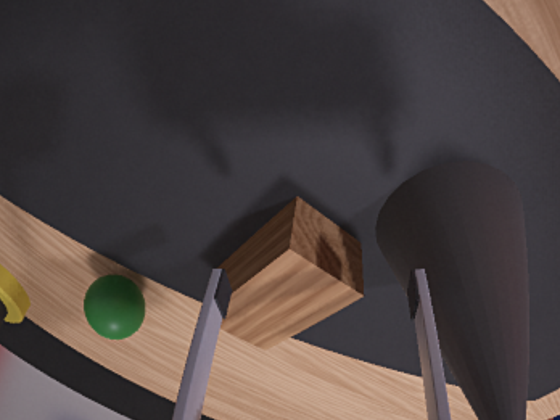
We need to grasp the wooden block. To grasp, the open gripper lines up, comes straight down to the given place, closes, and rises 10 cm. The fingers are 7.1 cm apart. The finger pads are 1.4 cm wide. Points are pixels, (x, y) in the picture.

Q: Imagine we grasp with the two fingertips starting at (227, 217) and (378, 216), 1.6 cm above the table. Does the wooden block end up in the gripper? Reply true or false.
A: false
